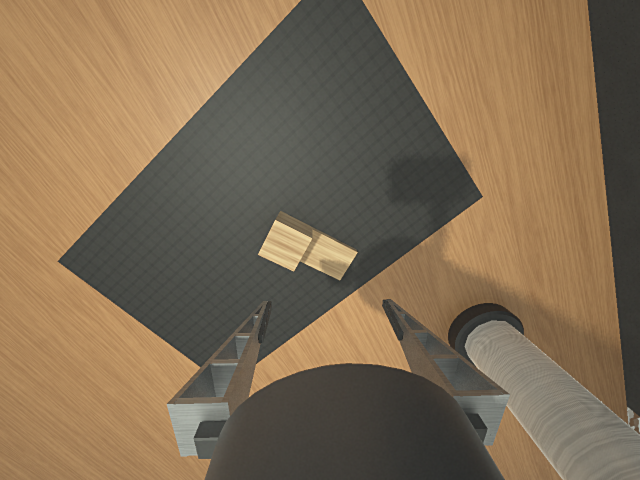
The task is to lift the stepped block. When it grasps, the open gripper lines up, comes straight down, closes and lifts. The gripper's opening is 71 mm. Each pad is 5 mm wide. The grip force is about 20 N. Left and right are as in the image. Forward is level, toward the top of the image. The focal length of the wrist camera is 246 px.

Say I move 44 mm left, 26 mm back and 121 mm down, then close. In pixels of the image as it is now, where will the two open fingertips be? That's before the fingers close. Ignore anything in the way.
(250, 264) and (313, 263)

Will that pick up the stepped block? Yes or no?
No
